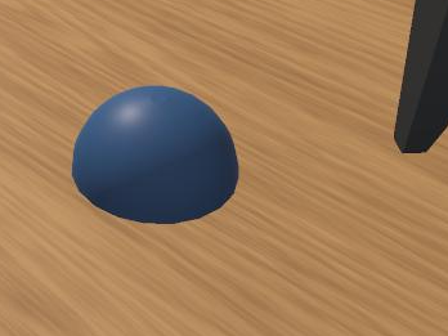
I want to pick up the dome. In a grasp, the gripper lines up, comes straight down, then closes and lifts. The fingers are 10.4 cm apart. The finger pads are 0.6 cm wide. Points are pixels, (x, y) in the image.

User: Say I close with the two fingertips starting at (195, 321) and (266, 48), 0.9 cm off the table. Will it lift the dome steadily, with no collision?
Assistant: No
